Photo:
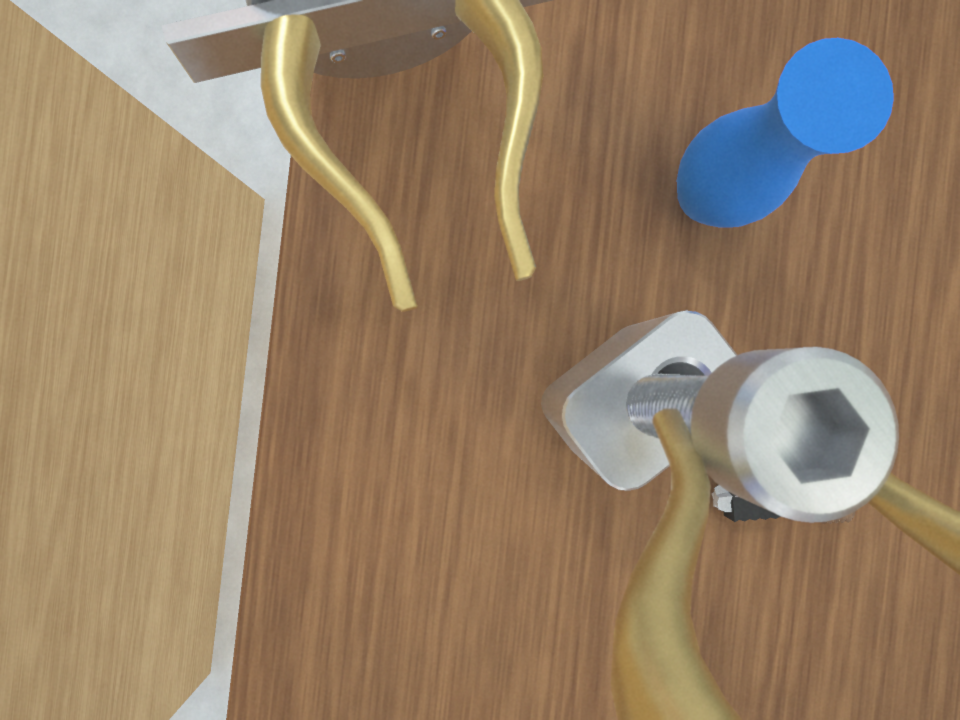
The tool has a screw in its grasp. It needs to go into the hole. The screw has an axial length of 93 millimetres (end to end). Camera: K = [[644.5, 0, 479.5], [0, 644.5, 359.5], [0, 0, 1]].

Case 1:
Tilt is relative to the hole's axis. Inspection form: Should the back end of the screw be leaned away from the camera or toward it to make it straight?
The back end should be leaned 2.1° toward the camera.
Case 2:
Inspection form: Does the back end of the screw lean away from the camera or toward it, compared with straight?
The back end leans 2.1° away from the camera.
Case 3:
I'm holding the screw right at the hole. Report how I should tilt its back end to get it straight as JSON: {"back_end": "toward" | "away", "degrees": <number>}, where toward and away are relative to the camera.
{"back_end": "toward", "degrees": 2.1}
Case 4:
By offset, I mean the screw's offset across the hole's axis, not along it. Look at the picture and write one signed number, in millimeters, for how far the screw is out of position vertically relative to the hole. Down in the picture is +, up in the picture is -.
+5.8 mm
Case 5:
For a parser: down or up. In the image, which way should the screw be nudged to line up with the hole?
up
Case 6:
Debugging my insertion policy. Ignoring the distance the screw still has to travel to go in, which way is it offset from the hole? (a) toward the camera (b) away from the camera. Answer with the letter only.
a
